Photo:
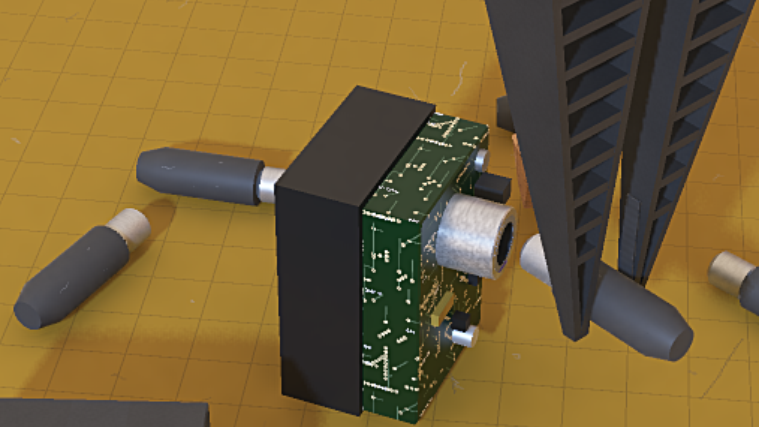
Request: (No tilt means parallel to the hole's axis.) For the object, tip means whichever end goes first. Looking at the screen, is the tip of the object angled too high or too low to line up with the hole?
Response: Too high
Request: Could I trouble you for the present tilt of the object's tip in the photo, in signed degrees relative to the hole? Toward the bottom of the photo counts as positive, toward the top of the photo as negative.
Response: -15.2°
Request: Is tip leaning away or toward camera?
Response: away
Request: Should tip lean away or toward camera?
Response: toward
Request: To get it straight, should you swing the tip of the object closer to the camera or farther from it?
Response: closer
